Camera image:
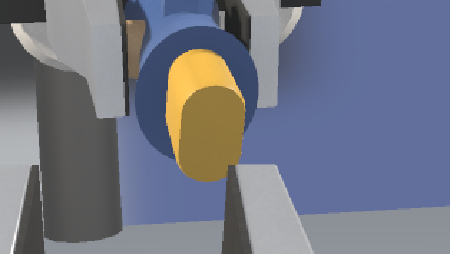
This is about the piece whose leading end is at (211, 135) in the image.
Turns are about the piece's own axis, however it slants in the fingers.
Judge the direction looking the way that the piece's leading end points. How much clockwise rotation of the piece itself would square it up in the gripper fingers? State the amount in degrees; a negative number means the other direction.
4.6
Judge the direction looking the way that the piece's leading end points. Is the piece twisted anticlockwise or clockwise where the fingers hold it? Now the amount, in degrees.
anticlockwise, 4.6°
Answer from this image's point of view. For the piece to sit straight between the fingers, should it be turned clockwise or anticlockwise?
anticlockwise
